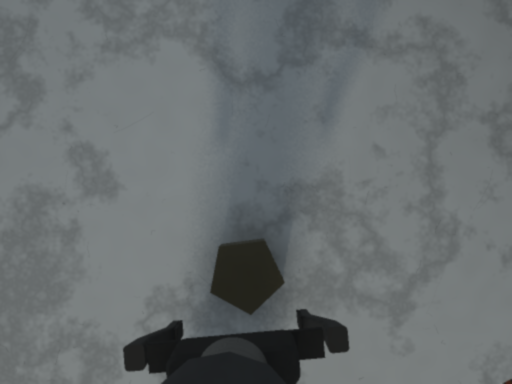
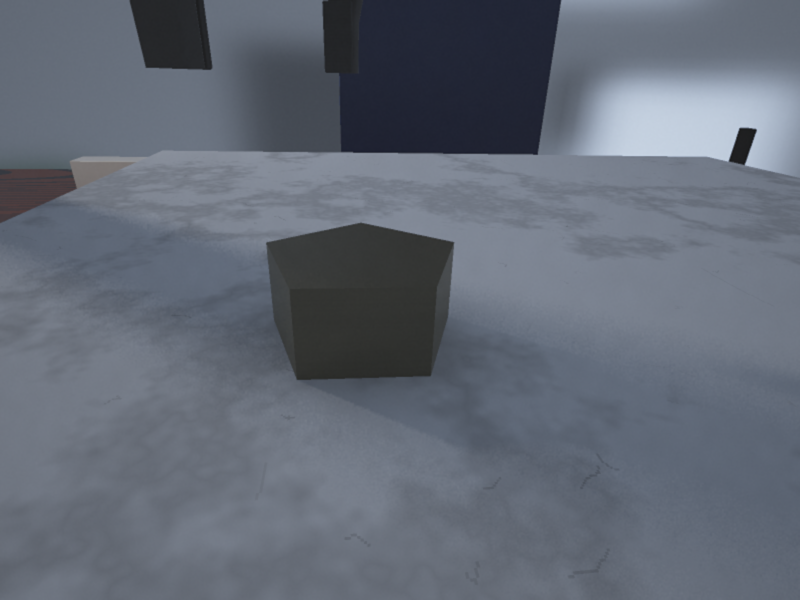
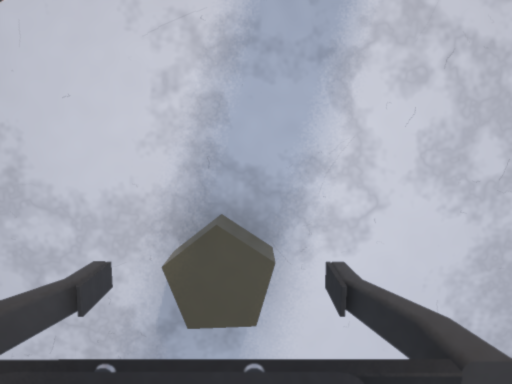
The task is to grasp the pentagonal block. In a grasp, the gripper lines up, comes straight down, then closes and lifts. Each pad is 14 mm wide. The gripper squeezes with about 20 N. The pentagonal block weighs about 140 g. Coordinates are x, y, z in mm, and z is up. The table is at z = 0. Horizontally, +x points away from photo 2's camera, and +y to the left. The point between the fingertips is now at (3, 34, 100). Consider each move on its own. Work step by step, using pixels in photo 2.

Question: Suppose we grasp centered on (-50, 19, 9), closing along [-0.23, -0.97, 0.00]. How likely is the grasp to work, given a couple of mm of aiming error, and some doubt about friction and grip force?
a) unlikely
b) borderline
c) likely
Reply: Open fingertips: (182, 340) and (461, 386)
Their height above the table: 9 mm
Way in: clear.
The fingers overlap it by 27 mm from their tips.
They meet a corner or a slope.
That's too steep for friction to hold.
Answer: a

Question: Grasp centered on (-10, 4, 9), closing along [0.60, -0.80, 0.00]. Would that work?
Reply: Open fingertips: (245, 348) and (452, 284)
Their height above the table: 9 mm
Way in: clear.
The fingers overlap it by 28 mm from their tips.
Width at the pads: 73 mm
Once gripped, the pads press on it about 20° from head-on.
Weight: about 140 g
Center of mass: (362, 294), 2 mm horizontally from the middle of where it's gripped
The pads can hold that.
Answer: Yes.

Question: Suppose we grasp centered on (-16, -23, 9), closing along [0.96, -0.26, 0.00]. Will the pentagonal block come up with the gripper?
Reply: Open fingertips: (393, 393) and (448, 274)
Their height above the table: 9 mm
Way in: clear.
The fingers overlap it by 28 mm from their tips.
Width at the pads: 56 mm
Once gripped, the pads press on it about 20° from head-on.
Weight: about 140 g
Center of mass: (362, 294), 30 mm horizontally from the middle of where it's gripped
The pads can hold that.
Answer: Yes.
